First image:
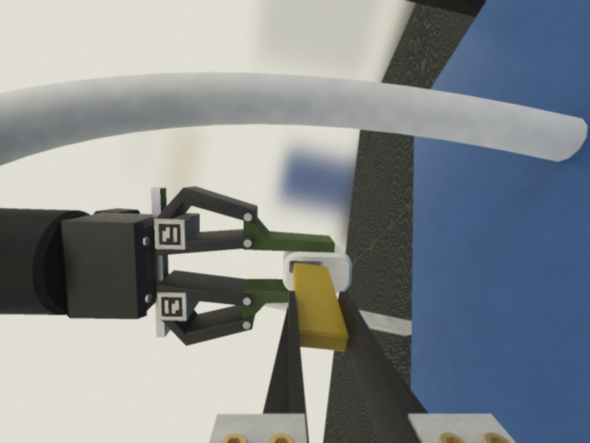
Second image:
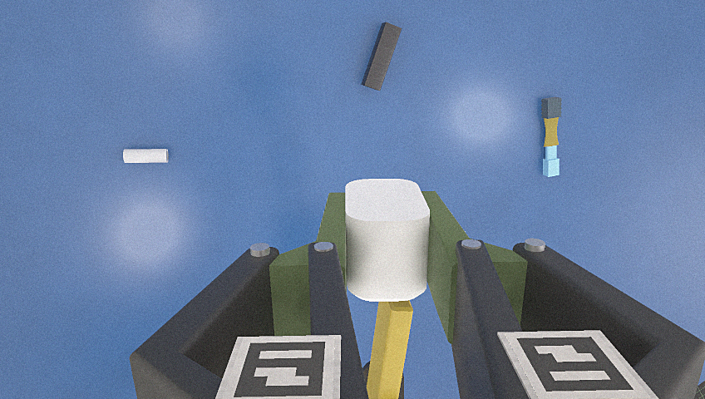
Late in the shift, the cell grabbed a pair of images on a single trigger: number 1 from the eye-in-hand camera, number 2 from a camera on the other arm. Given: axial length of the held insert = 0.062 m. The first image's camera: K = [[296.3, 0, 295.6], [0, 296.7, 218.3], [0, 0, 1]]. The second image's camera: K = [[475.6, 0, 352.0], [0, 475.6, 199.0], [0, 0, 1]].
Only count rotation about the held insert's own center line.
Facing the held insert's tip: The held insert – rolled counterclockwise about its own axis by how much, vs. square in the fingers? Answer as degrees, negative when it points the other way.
6
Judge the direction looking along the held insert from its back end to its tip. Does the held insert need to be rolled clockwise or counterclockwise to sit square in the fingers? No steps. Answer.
counterclockwise
